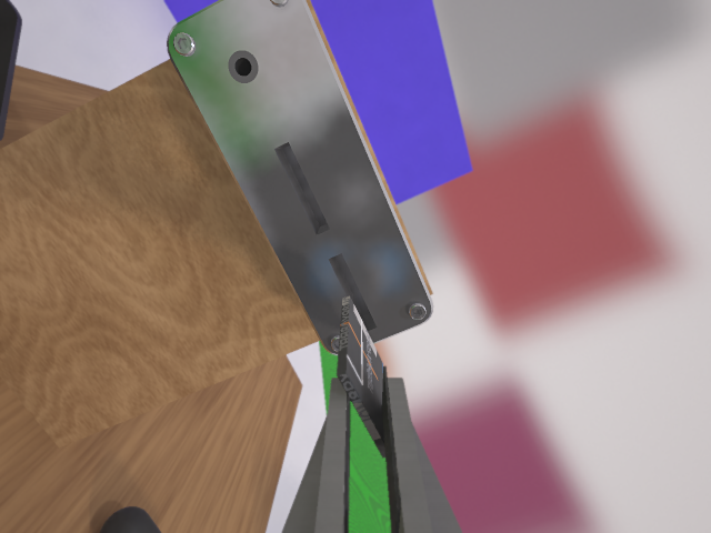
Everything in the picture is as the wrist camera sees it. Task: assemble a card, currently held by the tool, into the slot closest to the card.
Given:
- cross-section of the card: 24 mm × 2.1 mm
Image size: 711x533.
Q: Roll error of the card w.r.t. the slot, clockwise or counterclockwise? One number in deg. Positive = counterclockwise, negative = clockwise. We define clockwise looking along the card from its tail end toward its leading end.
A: -1
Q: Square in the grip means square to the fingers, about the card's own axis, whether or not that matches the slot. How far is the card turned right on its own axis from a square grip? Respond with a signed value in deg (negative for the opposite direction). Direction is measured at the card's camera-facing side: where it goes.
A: -23
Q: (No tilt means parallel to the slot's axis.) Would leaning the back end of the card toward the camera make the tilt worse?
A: No
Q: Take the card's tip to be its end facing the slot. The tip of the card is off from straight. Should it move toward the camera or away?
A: away
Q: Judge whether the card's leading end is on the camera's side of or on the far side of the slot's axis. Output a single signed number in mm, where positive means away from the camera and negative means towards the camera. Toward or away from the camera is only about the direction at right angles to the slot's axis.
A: 6.6
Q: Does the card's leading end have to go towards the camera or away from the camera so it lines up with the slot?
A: Towards
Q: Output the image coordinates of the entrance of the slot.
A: (353, 294)
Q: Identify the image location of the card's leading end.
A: (363, 331)
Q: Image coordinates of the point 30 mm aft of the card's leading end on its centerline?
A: (365, 410)
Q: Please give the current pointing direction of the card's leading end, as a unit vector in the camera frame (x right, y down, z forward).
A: [0.01, -0.39, 0.92]
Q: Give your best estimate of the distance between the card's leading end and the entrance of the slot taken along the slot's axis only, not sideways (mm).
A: 11.9 mm
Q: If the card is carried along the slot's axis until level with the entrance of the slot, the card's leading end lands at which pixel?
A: (362, 314)
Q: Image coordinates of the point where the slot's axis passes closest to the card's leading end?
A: (353, 309)
